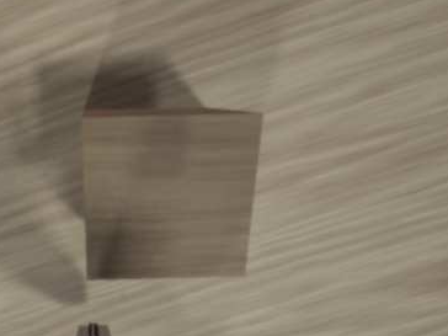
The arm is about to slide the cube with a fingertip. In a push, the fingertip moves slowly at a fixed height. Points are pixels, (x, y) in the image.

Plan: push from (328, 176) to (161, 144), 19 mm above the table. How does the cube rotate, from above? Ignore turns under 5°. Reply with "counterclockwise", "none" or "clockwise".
counterclockwise
